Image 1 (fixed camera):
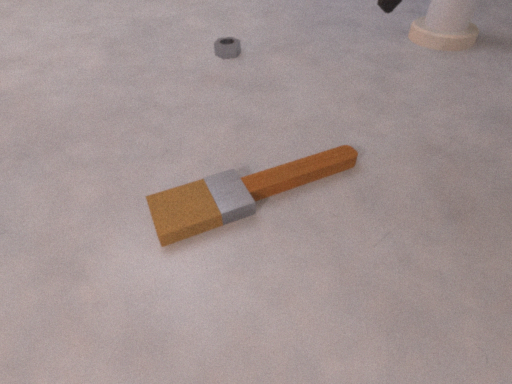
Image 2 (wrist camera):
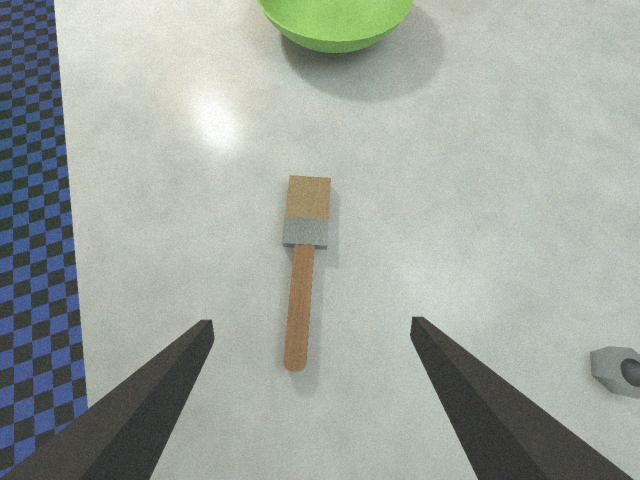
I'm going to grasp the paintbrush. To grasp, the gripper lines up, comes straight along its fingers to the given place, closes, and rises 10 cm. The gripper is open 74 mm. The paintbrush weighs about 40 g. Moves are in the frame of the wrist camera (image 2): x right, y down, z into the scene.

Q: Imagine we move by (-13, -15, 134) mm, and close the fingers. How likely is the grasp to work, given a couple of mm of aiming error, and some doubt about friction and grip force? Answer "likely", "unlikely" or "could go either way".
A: likely

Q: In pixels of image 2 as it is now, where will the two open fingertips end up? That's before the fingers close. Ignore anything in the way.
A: (261, 259) and (343, 259)

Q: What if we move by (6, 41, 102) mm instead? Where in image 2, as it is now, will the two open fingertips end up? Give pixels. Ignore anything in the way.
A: (276, 335) and (371, 334)

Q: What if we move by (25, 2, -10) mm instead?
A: (277, 344) and (496, 340)

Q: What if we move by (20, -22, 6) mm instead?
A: (270, 267) and (455, 265)

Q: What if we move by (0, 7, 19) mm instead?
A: (231, 331) and (396, 328)

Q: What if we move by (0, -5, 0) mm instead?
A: (212, 315) and (410, 312)

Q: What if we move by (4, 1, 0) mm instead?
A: (223, 332) and (420, 329)

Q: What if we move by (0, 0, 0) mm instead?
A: (214, 329) and (412, 325)
